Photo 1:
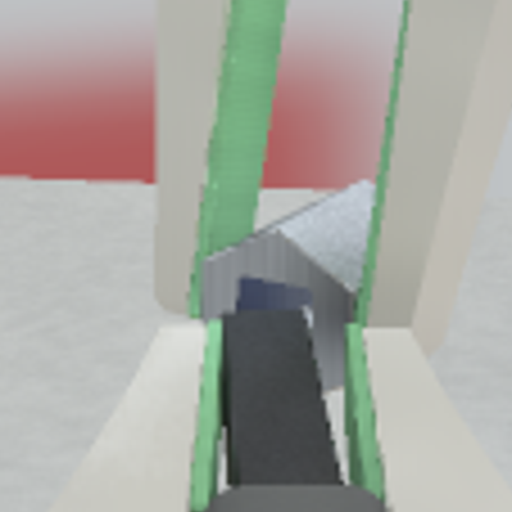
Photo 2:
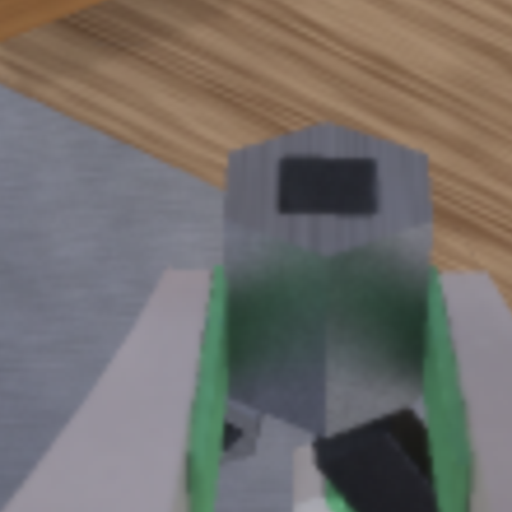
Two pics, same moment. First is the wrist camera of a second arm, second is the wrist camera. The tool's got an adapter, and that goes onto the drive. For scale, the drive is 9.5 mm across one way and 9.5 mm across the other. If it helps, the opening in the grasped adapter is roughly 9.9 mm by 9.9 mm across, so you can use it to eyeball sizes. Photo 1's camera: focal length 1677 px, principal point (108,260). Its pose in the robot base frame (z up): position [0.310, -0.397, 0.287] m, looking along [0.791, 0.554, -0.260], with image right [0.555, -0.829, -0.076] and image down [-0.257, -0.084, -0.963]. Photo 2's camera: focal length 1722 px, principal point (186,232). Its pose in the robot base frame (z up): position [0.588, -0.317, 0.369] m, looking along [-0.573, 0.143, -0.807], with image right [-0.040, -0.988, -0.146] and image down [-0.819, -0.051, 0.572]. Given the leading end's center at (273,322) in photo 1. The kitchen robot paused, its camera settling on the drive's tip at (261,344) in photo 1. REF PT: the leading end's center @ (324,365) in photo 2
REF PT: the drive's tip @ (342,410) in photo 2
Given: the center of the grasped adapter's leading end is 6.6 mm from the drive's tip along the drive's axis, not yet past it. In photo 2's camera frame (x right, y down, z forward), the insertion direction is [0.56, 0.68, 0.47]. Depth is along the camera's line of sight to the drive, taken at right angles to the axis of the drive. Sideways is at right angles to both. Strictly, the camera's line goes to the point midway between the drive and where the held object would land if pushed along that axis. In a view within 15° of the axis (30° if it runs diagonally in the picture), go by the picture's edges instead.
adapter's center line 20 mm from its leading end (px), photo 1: (351,273)
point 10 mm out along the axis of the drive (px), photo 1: (257,312)
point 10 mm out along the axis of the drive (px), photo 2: (293,350)
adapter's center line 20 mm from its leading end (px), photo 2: (327,211)
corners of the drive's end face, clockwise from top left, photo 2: (311,399), (372,372), (374,421), (311,449)
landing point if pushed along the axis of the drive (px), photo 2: (356,404)
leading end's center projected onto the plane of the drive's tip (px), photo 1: (277,343)
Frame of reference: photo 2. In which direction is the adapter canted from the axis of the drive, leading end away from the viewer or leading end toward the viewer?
away
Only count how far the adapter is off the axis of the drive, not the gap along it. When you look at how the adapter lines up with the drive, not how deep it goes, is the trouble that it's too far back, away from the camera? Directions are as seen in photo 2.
No
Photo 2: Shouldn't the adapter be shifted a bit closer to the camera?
No
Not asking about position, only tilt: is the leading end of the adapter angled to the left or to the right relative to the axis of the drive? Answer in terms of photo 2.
left
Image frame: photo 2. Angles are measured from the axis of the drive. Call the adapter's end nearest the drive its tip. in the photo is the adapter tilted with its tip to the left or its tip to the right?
left
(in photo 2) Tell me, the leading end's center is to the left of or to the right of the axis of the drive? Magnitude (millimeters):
right, 2 mm
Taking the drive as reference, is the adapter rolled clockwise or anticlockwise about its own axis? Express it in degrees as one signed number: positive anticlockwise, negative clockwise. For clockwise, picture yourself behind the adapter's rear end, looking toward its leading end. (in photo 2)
0
